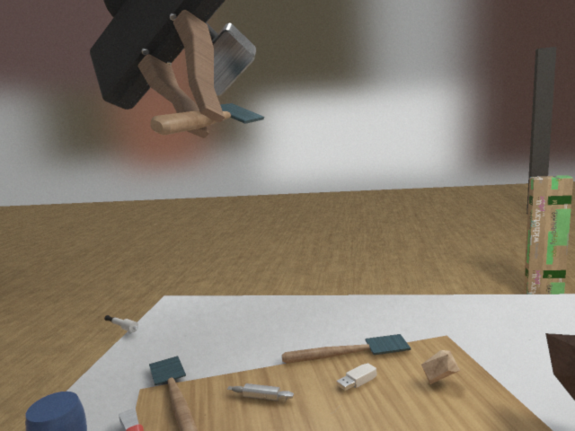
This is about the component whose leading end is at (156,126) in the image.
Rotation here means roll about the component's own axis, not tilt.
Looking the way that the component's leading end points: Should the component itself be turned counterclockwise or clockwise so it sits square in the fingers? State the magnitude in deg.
counterclockwise, 29°
